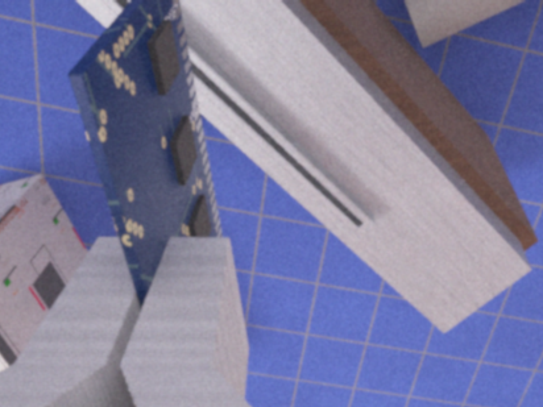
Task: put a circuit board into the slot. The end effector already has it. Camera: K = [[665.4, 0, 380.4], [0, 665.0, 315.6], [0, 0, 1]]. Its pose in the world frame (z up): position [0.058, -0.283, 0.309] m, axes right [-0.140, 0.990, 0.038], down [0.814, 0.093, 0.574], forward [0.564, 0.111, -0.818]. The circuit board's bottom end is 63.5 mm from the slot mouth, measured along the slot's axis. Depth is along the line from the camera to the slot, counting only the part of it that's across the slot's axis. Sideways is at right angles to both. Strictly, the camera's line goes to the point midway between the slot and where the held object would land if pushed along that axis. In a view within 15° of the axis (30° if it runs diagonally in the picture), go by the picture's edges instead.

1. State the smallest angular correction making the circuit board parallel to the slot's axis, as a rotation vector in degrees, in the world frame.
[-1, -7, 0]

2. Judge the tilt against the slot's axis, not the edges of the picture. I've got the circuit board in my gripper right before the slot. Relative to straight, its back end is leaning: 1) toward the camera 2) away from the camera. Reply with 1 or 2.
2

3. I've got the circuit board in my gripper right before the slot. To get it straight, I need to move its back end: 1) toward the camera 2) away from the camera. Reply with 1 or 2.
1

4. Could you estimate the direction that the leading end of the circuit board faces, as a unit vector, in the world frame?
[-0.12, 0.01, -0.99]

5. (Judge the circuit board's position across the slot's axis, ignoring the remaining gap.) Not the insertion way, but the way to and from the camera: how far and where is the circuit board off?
5 mm too close to the camera

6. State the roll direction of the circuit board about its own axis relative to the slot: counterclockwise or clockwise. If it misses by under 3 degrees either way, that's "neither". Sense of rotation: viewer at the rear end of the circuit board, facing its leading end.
Clockwise

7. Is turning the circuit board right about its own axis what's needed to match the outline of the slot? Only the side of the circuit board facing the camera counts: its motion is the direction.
No

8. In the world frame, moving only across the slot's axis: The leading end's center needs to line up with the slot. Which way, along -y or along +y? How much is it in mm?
0 mm
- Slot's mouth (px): (251, 124)
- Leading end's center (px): (214, 212)
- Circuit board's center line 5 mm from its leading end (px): (209, 227)
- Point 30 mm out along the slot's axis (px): (236, 167)
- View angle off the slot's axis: 21 degrees
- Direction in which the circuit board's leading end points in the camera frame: [-0.01, -0.67, 0.74]
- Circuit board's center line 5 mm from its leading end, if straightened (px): (209, 224)
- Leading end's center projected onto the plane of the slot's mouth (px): (254, 105)
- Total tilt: 7 degrees
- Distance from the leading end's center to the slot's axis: 5 mm
